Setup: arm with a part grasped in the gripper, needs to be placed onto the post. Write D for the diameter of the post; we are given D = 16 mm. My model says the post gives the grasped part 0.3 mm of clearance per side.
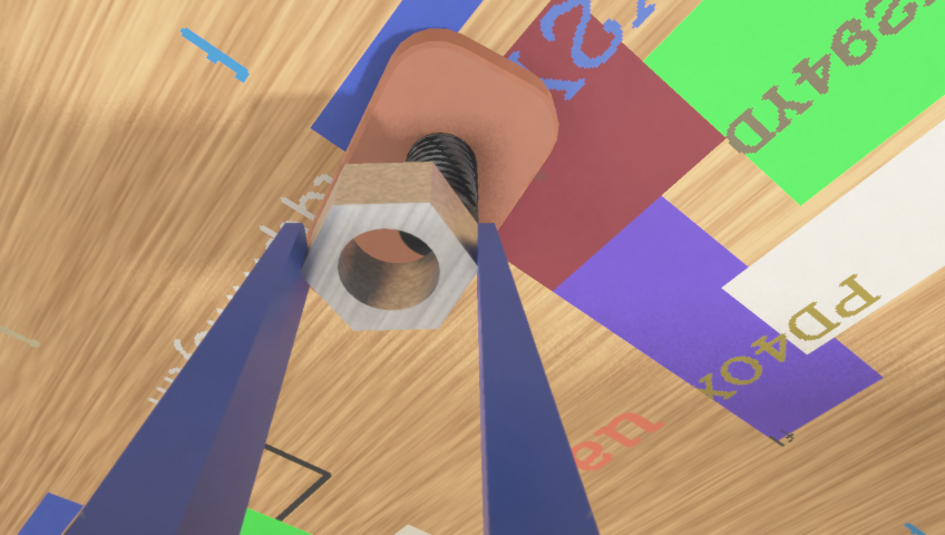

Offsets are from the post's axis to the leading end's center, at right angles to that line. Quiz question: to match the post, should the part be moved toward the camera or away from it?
Away from it

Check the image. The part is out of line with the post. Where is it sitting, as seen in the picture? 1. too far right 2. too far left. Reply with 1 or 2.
2

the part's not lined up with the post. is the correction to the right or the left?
to the right
